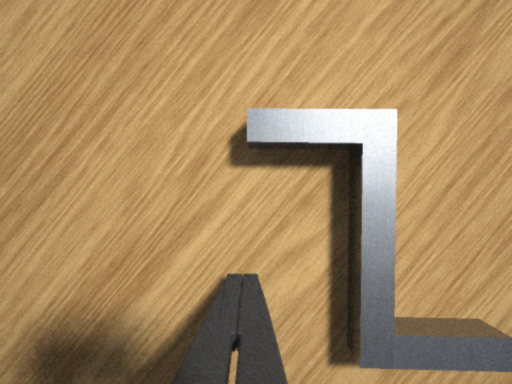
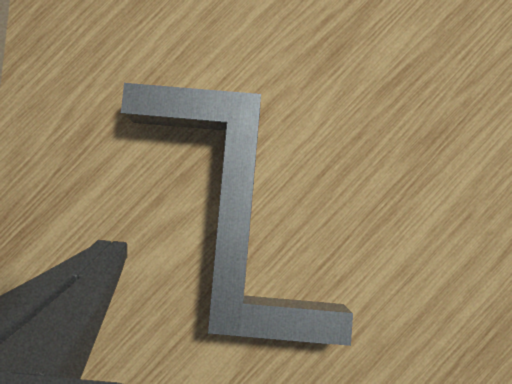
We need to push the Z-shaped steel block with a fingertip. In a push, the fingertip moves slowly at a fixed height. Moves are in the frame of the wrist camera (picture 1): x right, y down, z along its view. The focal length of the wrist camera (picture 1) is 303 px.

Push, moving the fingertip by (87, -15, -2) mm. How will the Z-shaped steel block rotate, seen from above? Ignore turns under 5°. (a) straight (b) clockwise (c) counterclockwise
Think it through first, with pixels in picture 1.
The push goes from (242, 281) to (407, 254).
In picture 1, it goes mostly right.
The center of mass is at (370, 235).
The push's line passes below the center of mass.
Pushing right, below the center of mass, turns it counterclockwise.
Answer: c
